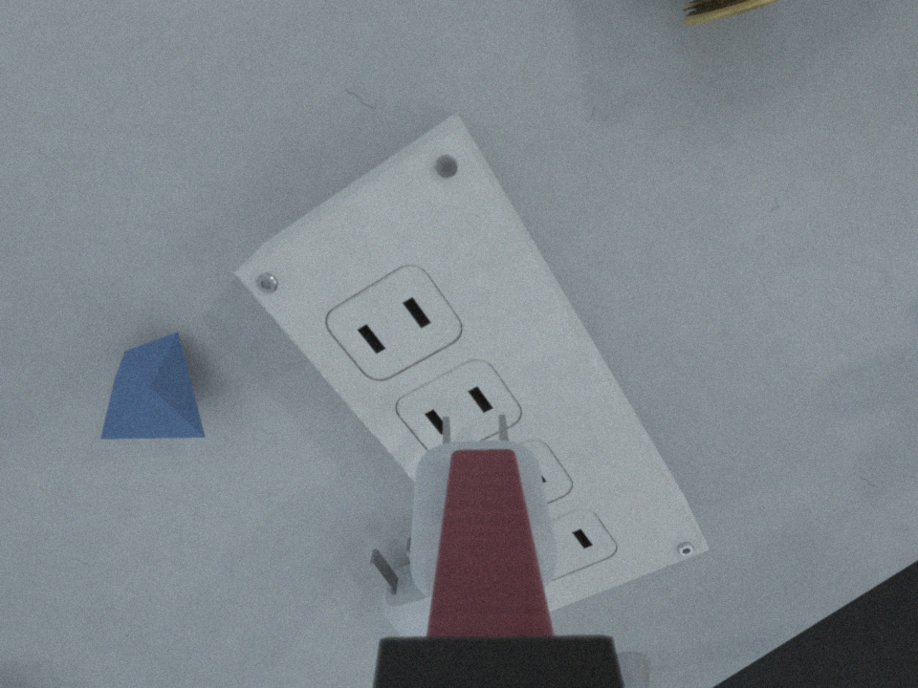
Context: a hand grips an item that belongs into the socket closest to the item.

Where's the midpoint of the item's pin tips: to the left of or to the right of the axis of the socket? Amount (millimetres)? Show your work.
Tip at (474, 425), socket at (458, 411)
Gap along the axis ≈ 9.0 mm
Pushed straight in, it lands at (473, 403)
Its miss has a component of 15.2 px right
Scale that way ≈ 4.06 px/mm
Offset = 15.2 / 4.06 = 3.7 mm
So: right, 3.7 mm
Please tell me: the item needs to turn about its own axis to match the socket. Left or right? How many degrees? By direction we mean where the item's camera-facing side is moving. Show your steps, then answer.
Across its tip, its midline runs from (443, 426) to (504, 424)
Matched to the socket, that would run from (448, 438) to (500, 412)
So it's rolled about 30° right
So: left, 30°
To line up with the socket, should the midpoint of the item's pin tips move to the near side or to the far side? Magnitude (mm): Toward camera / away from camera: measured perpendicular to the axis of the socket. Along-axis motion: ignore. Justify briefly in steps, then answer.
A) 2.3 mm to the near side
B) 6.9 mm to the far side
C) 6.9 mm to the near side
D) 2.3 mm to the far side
Tip at (474, 425), socket at (458, 411)
Gap along the axis ≈ 9.0 mm
Pushed straight in, it lands at (473, 403)
Its miss has a component of 7.6 px to the near side
Scale that way ≈ 3.37 px/mm
Offset = 7.6 / 3.37 = 2.3 mm
So: D
